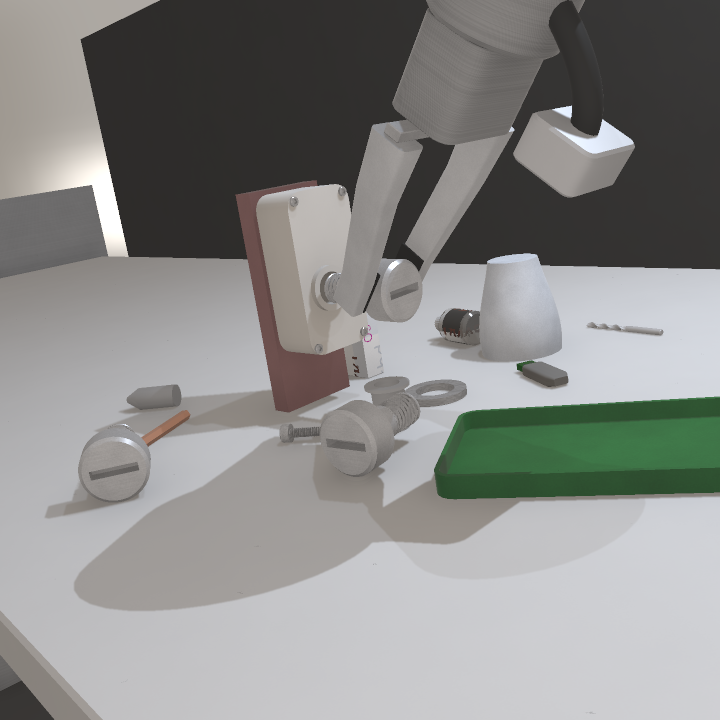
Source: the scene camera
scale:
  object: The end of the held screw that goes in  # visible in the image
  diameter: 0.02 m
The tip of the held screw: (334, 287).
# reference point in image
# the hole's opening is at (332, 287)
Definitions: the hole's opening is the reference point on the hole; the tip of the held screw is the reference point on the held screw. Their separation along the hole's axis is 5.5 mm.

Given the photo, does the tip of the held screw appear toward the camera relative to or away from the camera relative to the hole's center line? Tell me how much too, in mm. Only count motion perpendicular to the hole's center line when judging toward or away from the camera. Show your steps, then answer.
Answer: Tip at (334, 287), hole at (332, 287)
Gap along the axis ≈ 5.5 mm
Pushed straight in, it lands at (328, 287)
Its miss has a component of 3.3 px toward the camera
Scale that way ≈ 1.13 px/mm
Offset = 3.3 / 1.13 = 2.9 mm
Answer: 2.9 mm toward
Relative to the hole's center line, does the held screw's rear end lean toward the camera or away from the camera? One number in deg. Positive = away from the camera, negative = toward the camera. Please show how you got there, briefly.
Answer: Tip at (334, 287)
50 mm back along its center line: (393, 290)
If it were straight, that would be at (391, 289)
The difference has a component of 2.2 px away from the camera
At about 1.14 px/mm, that's 2.2 / 1.14 = 1.9 mm
Its rear end leans asin(1.9 / 50) = 2° that way, so its tip points toward the camera
Answer: 2
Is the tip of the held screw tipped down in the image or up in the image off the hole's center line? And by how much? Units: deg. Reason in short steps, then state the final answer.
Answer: Tip at (334, 287)
50 mm back along its center line: (393, 290)
If it were straight, that would be at (391, 289)
The difference has a component of 1.1 px down in the image
At about 1.66 px/mm, that's 1.1 / 1.66 = 0.7 mm
Its rear end leans asin(0.7 / 50) = 1° that way, so its tip points up in the image
Answer: 1° up
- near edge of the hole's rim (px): (319, 287)
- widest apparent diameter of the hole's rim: 33 px
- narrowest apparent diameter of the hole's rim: 24 px
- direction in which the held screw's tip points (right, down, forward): [-0.73, -0.08, 0.68]
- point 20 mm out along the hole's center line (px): (353, 288)
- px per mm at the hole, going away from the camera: 1.1
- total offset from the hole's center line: 2.9 mm
